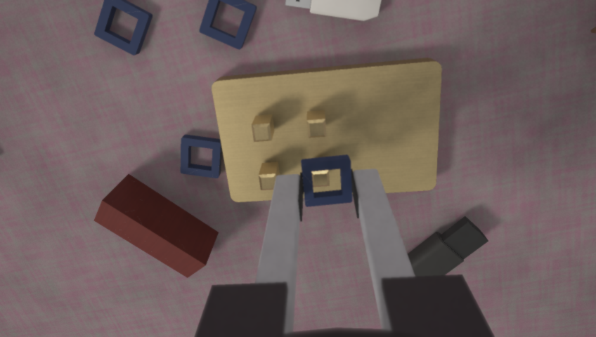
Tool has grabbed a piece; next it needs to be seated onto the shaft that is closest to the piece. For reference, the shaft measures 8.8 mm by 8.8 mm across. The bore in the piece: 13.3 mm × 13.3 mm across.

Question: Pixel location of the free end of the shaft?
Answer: (320, 179)
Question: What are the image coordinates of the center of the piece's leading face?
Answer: (326, 178)
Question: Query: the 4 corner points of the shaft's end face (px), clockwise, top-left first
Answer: (313, 174), (326, 173), (327, 185), (314, 185)
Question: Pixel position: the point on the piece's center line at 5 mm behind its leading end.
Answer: (327, 182)
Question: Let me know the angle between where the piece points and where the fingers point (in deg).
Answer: 5
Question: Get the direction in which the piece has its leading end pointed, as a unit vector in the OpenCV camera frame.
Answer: [-0.02, -0.40, 0.92]
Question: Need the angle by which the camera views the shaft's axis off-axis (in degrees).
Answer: 26
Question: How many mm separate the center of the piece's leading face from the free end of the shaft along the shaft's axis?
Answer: 10.8 mm
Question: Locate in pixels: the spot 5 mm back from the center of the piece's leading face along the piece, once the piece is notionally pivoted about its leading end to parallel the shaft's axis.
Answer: (326, 182)
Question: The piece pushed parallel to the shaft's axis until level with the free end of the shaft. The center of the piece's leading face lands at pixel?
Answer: (325, 168)
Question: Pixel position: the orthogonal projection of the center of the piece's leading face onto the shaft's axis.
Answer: (320, 189)
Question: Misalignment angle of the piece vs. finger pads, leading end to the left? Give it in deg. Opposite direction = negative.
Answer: +5
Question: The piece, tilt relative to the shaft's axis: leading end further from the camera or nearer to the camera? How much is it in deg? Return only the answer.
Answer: 0°
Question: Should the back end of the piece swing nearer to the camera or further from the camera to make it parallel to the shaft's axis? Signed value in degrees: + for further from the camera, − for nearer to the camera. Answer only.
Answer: 0
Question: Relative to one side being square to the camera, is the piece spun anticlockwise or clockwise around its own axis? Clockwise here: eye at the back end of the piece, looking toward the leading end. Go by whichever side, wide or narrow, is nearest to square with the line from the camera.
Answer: clockwise
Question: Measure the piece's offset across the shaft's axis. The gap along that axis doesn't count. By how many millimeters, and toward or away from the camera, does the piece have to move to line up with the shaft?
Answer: 5.8 mm away from the camera.
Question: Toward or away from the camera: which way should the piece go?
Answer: Away from the camera
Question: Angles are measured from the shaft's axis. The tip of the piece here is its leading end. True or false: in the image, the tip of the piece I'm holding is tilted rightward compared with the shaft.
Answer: False
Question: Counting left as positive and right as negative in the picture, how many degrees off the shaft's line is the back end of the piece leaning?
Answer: -5°
